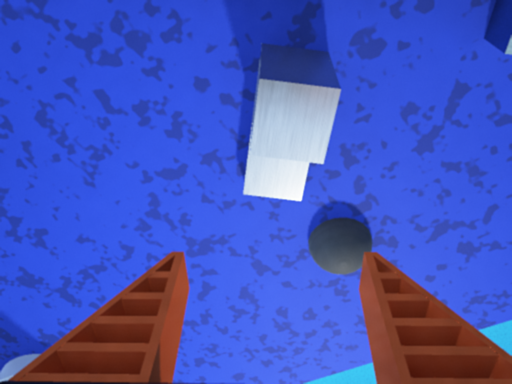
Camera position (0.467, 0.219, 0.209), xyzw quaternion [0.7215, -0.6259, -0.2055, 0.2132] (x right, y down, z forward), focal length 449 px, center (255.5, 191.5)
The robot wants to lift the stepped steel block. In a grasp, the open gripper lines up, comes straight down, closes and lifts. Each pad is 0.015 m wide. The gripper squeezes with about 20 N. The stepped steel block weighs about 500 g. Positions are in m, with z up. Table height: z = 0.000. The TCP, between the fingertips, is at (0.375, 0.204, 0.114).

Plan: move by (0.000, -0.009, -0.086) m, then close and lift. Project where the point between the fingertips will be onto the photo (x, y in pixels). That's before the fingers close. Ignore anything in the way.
(292, 137)

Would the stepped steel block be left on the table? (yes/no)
no
